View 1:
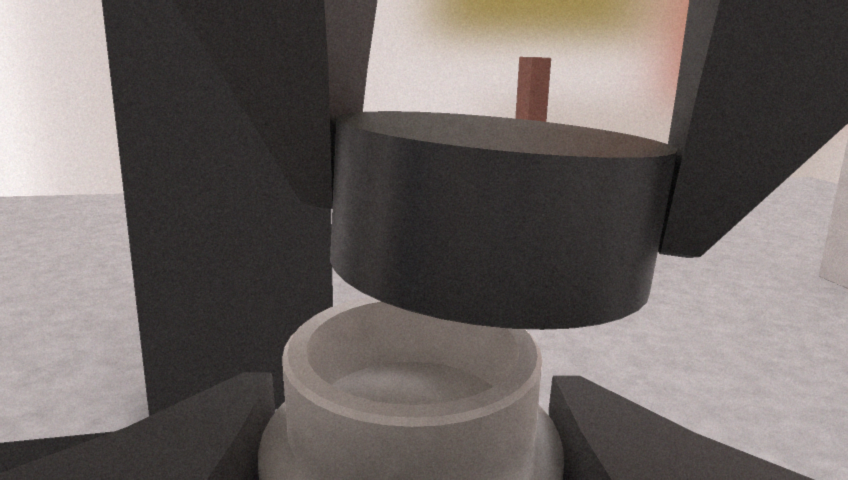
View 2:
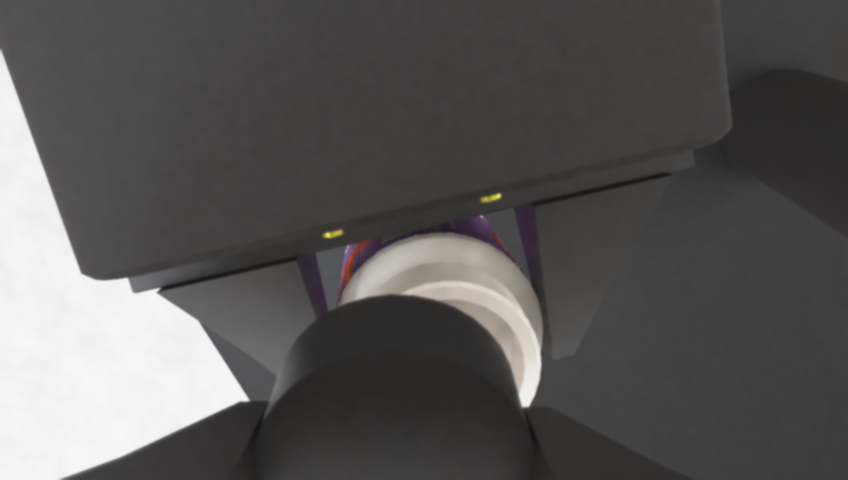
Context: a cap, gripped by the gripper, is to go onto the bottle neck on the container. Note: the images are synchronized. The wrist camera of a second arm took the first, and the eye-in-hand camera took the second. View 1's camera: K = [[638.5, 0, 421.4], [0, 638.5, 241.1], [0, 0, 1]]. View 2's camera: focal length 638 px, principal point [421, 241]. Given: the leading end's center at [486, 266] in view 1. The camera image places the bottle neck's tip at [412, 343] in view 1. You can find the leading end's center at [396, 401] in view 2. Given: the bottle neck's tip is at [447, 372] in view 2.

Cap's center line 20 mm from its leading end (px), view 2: [394, 469]
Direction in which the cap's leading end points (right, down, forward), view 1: [-0.08, 0.96, 0.27]
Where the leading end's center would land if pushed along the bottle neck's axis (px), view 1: [481, 359]

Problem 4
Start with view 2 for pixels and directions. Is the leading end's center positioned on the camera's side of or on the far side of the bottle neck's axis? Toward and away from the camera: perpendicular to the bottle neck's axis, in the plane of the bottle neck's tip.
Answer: Camera's side

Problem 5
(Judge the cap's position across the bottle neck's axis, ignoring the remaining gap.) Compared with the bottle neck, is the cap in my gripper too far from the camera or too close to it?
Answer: It's too close to the camera.
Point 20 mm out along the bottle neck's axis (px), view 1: [414, 233]
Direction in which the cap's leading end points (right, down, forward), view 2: [-0.02, -0.35, 0.94]
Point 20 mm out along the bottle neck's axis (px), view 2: [458, 420]
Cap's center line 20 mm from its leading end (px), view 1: [501, 136]

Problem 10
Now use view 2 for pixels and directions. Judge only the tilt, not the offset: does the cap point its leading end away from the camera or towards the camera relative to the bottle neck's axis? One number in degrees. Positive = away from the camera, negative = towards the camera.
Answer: -4.2
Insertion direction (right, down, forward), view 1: [-0.02, 0.94, 0.34]
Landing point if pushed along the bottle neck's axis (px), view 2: [394, 364]

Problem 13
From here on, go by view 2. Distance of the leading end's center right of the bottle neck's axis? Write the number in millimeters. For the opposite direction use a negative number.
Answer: -11.7

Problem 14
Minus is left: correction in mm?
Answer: 11.7 mm

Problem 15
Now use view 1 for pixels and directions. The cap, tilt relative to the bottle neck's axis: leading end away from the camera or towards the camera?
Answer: Towards

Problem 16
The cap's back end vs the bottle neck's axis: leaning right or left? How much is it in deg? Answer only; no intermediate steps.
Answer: Right, 3.5°

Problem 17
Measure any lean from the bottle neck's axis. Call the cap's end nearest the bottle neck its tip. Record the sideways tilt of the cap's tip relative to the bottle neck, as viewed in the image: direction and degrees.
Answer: Left, 3.5°
